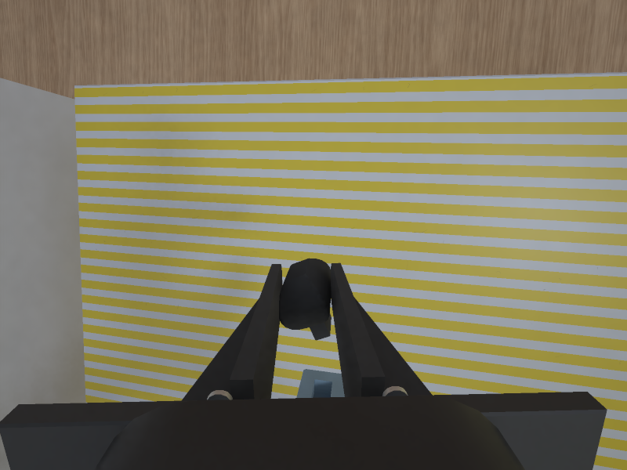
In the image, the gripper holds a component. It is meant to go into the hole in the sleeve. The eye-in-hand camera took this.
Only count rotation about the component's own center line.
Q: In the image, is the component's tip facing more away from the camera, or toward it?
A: Away
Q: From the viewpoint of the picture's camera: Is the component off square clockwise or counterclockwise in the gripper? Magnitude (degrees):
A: Clockwise, 7 deg
